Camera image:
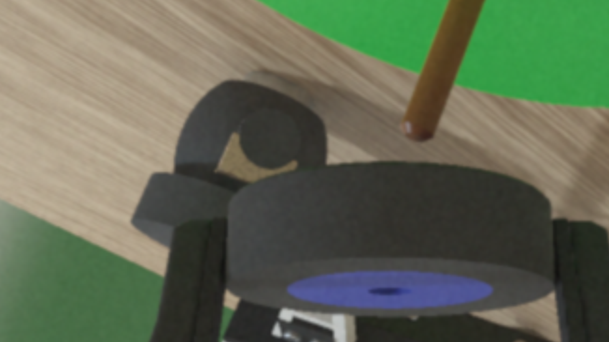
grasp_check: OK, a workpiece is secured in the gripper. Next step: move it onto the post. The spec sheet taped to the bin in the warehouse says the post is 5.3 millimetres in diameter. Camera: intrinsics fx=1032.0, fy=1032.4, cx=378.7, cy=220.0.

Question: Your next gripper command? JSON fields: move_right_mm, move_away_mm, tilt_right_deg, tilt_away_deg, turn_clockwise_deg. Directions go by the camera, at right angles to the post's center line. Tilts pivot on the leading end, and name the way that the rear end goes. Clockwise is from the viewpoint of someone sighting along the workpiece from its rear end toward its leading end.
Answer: {"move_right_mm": -0.3, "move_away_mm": -3.5, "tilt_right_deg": -20, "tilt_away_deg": 1, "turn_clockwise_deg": 0}

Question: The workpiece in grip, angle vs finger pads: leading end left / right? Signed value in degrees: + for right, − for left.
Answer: 0.0
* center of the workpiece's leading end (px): (389, 206)
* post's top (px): (414, 137)
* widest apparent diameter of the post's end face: 21 px
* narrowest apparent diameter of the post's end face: 7 px
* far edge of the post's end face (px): (413, 140)
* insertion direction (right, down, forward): [0.35, -0.91, 0.23]
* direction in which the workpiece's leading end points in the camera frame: [0.00, -0.97, 0.24]
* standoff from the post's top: 10.2 mm
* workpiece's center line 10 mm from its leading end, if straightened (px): (366, 269)
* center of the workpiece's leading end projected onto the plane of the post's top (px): (413, 145)
